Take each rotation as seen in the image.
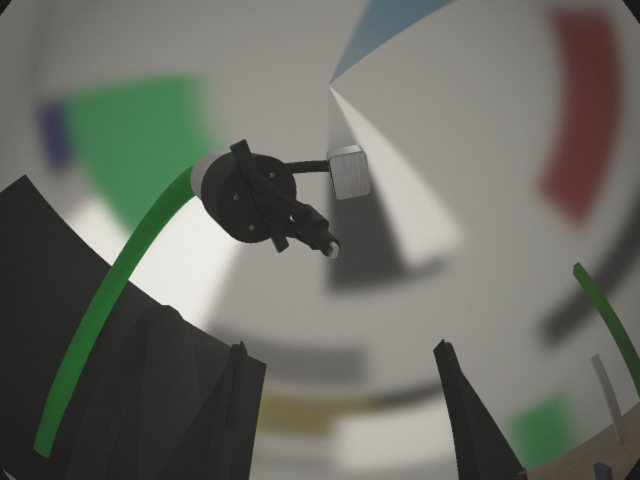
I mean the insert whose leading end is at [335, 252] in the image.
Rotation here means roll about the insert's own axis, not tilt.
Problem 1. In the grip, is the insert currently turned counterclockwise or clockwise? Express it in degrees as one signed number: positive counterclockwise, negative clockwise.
-28
